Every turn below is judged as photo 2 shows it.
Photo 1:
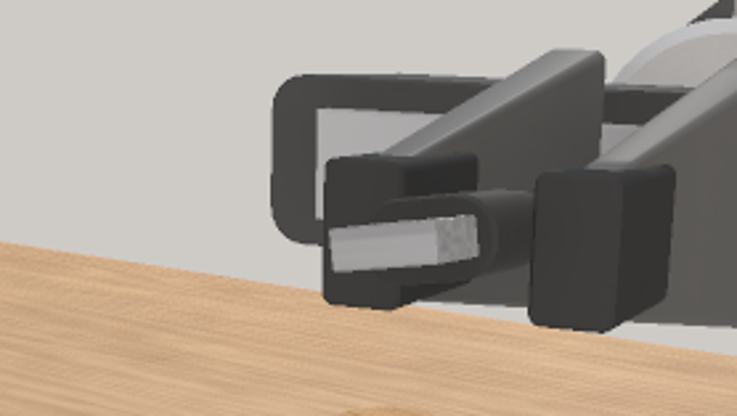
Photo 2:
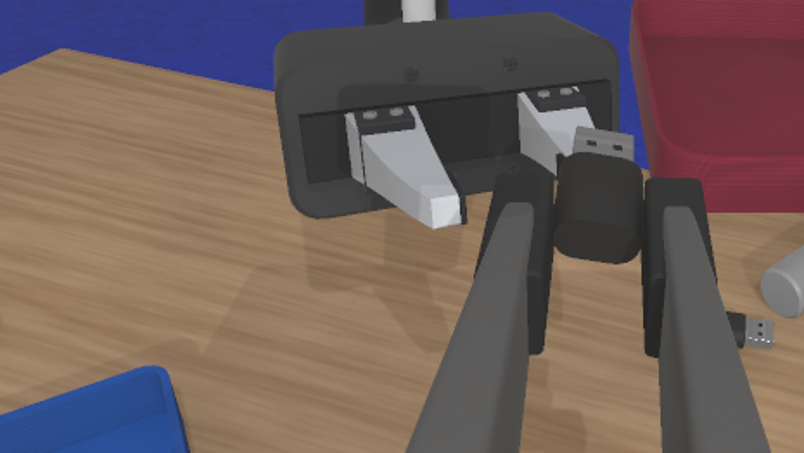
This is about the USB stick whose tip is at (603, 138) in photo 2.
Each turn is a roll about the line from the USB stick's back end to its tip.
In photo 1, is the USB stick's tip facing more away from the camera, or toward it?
toward

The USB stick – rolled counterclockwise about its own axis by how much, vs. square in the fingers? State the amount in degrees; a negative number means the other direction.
-9

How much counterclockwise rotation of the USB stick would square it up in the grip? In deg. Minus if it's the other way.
+9

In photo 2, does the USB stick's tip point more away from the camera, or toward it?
away
